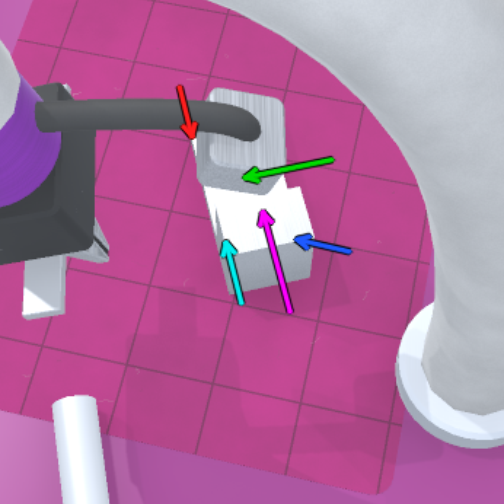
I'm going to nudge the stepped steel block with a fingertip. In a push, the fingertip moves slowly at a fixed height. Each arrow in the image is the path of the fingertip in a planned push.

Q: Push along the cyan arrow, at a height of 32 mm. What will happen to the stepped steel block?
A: It slides, and turns clockwise by about 25° (seen from above).
